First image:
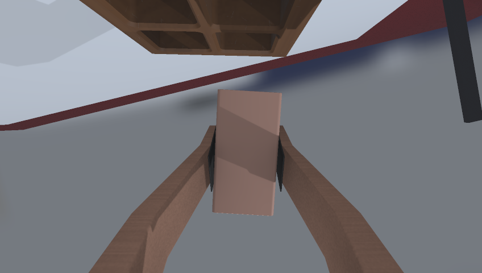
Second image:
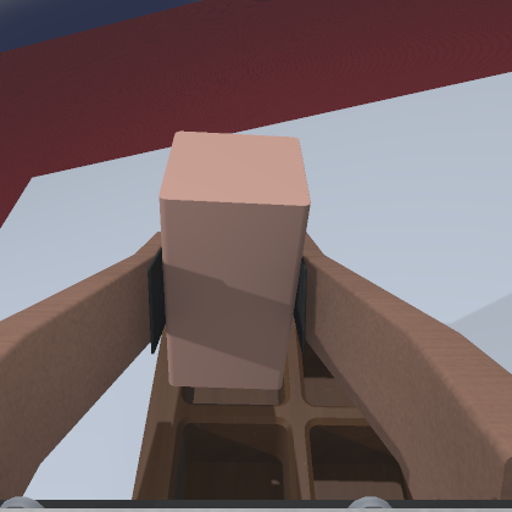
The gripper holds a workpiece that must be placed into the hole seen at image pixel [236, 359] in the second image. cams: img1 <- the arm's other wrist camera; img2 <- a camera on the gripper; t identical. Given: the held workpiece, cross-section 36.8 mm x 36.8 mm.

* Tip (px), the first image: (249, 93)
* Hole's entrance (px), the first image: (245, 44)
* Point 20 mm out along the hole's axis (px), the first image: (245, 72)
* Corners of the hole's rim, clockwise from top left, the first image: (214, 33), (277, 34), (270, 53), (220, 52)
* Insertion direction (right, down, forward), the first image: [0.02, -1.00, -0.06]
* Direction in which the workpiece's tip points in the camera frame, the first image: [0.06, -0.99, -0.09]
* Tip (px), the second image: (227, 343)
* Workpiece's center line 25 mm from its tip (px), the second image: (229, 291)
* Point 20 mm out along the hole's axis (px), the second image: (237, 328)
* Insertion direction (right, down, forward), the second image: [-0.02, 0.80, 0.60]
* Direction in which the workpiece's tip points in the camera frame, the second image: [-0.06, 0.81, 0.58]
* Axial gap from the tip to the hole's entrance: 0.0380 m
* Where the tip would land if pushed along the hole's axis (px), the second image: (227, 405)
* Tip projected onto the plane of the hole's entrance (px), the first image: (250, 33)

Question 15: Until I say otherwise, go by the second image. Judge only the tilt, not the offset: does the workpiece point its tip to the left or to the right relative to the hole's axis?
Left

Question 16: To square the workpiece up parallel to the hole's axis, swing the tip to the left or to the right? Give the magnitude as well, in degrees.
2° right

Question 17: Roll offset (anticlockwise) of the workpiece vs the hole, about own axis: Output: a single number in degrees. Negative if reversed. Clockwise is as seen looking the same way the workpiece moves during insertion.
0

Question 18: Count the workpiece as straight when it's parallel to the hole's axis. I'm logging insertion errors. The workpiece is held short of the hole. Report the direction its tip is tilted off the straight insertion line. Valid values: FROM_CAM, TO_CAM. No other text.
TO_CAM

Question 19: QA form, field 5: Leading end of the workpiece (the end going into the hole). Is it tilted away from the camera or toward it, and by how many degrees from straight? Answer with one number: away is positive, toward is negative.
-2°

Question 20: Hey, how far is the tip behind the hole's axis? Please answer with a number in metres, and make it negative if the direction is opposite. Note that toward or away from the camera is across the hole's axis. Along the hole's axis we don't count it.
-0.0219
